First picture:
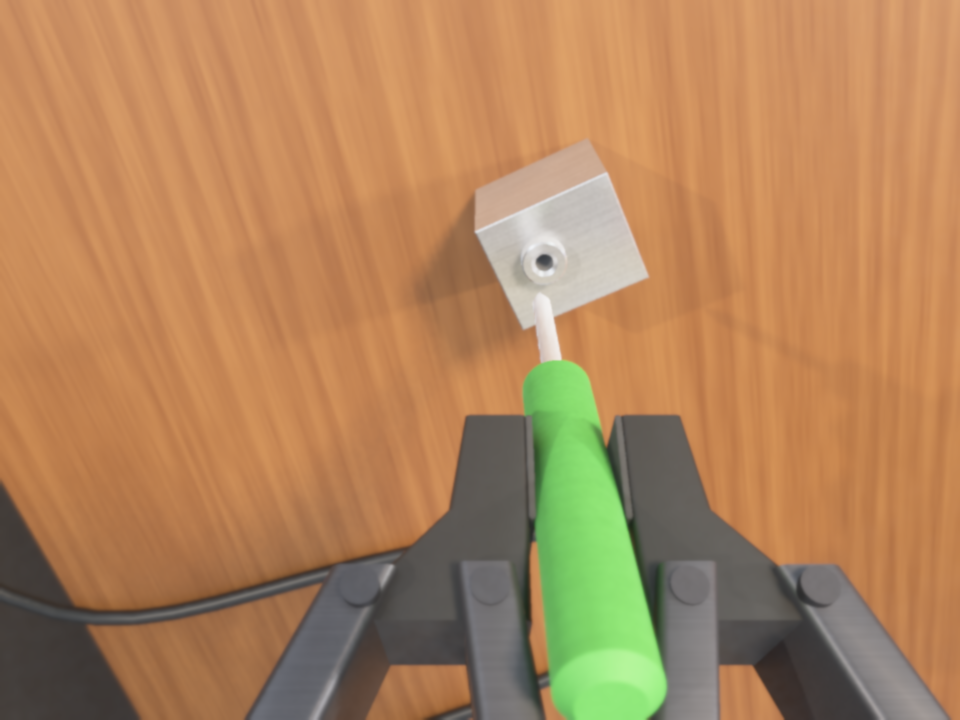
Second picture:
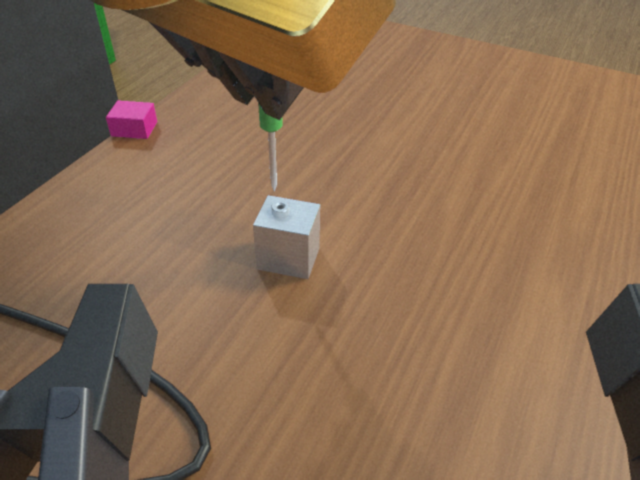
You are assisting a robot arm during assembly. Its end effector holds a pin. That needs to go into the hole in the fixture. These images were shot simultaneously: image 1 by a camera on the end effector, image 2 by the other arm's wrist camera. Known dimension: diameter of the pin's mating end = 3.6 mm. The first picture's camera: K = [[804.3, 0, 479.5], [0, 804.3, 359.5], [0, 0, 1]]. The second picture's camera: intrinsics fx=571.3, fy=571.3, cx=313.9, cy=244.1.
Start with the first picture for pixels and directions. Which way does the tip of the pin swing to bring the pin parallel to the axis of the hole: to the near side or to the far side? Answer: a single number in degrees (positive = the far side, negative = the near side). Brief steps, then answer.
If it were straight, the pin would be seen about 23° from end-on
It's seen about 23° from end-on
Its back end leans 23 - 23 = 0°
Answer: 0
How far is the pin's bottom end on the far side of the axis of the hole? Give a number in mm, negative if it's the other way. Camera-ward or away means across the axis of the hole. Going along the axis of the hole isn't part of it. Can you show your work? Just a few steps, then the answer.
The first picture: tip at [539, 293], hole at [544, 264]
The second picture: tip at [274, 191], hole at [280, 205]
Let g be the gap along the axis, d the offset away from the first picture's camera, and s the offset to the right in the first picture
s ≈ -2.3 mm
In the first picture it looks 5.9 mm out along the axis: 0.36 g + 0.93 d + 0.02 s = 5.9
In the second picture it looks 8.2 mm out along the axis: 0.76 g - 0.55 d - 0.34 s = 8.2
Solving: g = 11.2 mm, d = 2.0 mm
Answer: 2.0
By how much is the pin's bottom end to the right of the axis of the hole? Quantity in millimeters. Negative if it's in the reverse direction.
-2.3
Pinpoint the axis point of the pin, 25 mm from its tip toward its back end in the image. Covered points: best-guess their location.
[548, 345]
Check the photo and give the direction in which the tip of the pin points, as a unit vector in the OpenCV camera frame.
[0.00, -0.46, 0.89]
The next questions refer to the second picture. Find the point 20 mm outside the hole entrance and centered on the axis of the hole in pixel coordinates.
[279, 177]
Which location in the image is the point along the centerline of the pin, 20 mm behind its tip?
[272, 160]
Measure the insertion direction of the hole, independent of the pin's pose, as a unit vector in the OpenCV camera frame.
[-0.01, 0.72, 0.70]
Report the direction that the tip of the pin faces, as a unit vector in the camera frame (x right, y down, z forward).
[-0.01, 0.72, 0.70]
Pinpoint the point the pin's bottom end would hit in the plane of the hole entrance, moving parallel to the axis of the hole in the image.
[275, 206]
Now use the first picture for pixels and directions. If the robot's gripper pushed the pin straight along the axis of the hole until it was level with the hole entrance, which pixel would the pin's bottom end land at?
[536, 274]
